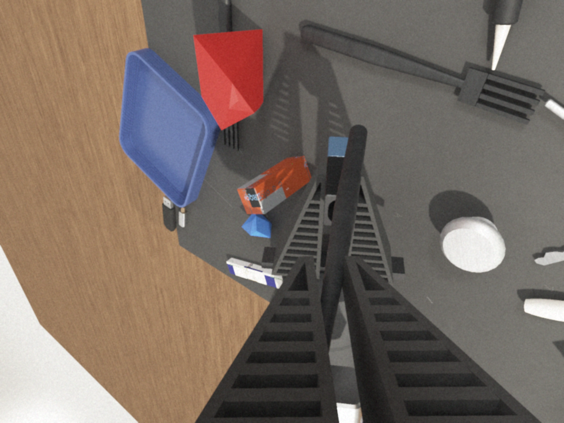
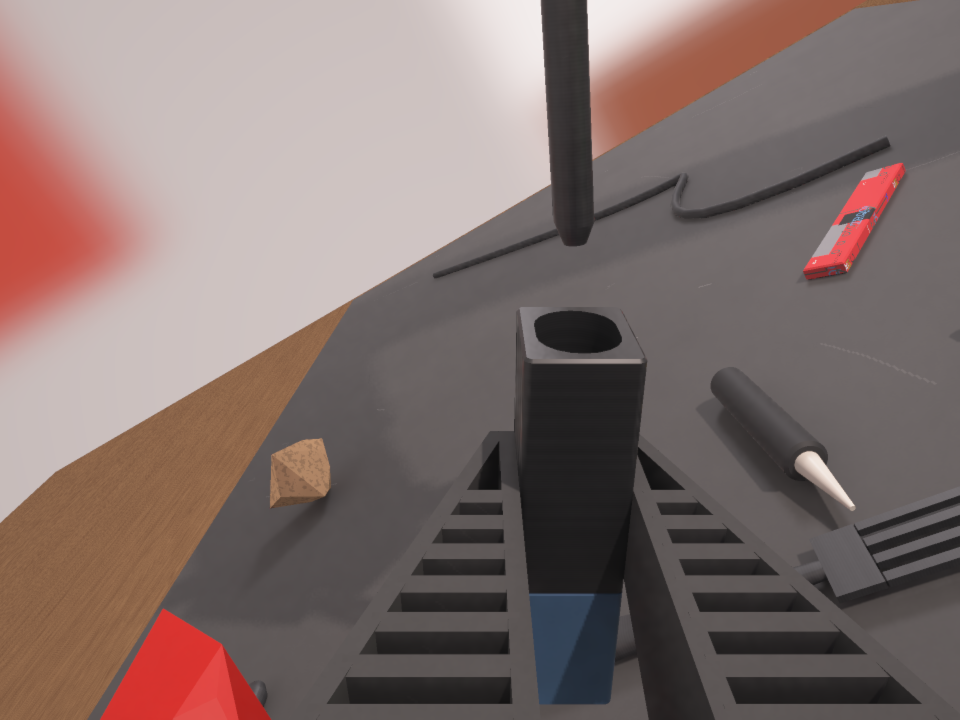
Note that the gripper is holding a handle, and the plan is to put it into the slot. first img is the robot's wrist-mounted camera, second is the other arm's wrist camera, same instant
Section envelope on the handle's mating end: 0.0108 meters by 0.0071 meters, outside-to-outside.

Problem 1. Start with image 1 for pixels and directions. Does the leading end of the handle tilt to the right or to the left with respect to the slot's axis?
Right

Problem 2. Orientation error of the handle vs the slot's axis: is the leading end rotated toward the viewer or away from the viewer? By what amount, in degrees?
1 deg toward

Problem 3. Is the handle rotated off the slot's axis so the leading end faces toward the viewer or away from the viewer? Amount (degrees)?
1 deg toward

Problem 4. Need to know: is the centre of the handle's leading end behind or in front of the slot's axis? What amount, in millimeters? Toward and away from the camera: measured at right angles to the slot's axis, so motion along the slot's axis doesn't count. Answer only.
42.1 mm in front

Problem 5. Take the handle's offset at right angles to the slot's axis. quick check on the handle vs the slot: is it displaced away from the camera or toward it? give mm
toward the camera, 42.1 mm

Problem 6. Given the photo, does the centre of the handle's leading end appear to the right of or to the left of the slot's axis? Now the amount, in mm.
8.7 mm right

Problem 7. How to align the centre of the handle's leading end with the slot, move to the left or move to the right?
Left

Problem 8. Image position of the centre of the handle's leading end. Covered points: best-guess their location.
[358, 132]

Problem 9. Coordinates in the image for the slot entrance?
[339, 211]

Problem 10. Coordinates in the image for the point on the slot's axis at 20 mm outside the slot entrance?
[338, 239]

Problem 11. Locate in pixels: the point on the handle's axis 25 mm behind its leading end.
[353, 164]

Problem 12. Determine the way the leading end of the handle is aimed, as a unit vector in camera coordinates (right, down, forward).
[0.22, -0.62, 0.76]

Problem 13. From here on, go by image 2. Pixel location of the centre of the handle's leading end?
[574, 241]

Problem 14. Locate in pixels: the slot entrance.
[576, 330]

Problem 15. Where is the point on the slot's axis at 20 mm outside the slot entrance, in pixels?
[586, 175]

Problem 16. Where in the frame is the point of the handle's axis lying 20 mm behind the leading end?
[569, 129]

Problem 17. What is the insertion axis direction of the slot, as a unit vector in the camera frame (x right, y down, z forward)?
[0.00, 0.91, 0.42]

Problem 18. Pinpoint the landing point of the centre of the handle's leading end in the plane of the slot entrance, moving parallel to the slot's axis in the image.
[574, 243]

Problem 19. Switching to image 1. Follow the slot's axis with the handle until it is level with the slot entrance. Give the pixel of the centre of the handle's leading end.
[358, 131]
